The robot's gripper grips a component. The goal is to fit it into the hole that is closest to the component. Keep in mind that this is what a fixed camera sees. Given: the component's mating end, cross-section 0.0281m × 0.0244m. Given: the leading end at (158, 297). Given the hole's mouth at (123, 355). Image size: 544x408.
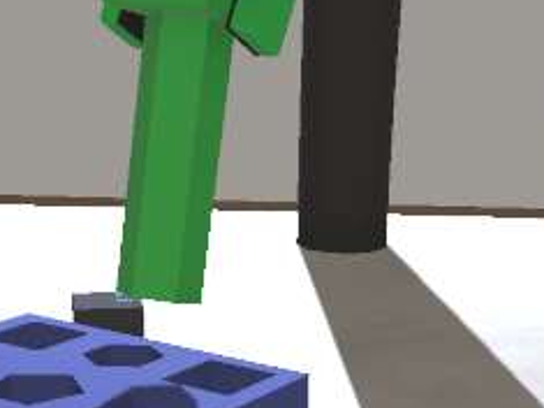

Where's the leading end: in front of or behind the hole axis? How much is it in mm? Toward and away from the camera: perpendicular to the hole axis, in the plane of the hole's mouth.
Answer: Hard to tell from this view: somewhere between 16.0 mm in front and 5.0 mm in front. A closer look or another angle would help.

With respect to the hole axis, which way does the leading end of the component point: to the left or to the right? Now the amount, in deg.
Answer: Left, 8 deg

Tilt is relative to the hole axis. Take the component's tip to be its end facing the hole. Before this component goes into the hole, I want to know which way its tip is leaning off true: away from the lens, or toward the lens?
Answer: Toward the lens

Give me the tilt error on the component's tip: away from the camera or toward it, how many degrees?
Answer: Toward the camera, 9°

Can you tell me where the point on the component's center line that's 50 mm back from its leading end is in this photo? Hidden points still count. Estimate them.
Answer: (176, 140)

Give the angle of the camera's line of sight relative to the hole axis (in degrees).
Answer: 73 deg

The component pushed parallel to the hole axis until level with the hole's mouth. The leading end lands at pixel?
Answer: (160, 360)

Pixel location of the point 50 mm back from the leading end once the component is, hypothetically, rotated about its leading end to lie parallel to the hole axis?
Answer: (154, 139)
